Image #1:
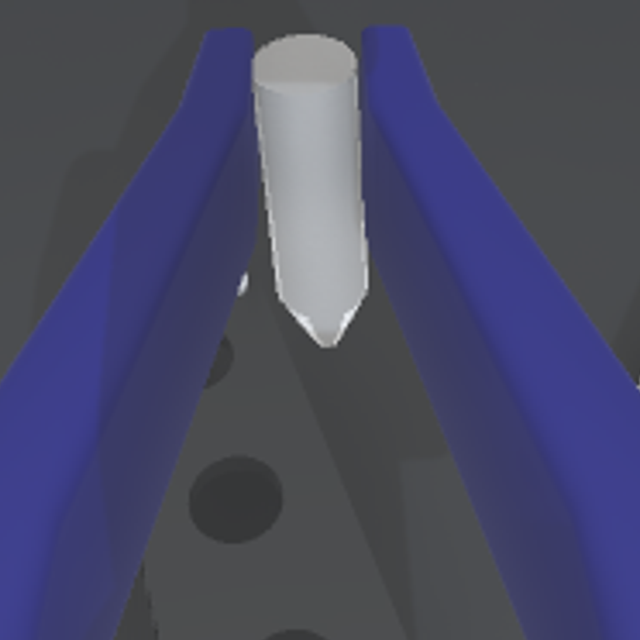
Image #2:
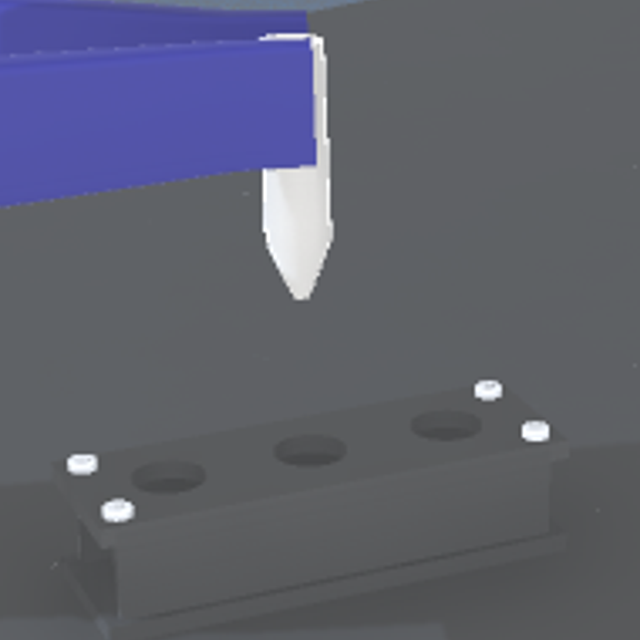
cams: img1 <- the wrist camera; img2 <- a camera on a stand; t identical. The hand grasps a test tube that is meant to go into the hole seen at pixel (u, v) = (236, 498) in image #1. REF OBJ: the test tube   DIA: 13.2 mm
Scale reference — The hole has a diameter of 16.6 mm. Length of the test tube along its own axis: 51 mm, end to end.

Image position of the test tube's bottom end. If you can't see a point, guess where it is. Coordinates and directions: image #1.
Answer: (327, 338)
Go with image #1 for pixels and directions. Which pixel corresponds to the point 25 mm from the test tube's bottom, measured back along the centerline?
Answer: (316, 216)
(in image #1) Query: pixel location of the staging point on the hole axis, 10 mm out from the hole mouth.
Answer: (233, 462)
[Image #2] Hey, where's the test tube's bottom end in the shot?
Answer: (301, 296)
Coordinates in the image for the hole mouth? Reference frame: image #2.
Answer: (310, 450)
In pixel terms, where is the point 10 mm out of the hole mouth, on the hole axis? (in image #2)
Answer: (308, 407)
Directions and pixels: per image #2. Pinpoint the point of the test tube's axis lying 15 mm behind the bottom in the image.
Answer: (297, 223)
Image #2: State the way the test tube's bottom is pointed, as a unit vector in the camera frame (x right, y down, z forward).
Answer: [0.00, 0.87, 0.49]
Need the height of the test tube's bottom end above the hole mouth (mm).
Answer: 41.4 mm
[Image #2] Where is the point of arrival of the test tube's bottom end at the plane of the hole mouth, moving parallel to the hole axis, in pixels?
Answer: (309, 482)
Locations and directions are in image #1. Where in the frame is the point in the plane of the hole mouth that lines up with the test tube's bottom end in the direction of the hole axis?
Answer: (328, 502)
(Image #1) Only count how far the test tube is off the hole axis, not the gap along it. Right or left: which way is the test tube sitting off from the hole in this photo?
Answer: right
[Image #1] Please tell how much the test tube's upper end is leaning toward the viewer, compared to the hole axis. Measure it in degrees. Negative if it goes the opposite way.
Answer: 0
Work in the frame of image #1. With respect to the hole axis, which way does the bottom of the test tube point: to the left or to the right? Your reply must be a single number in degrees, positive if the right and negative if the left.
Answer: 3
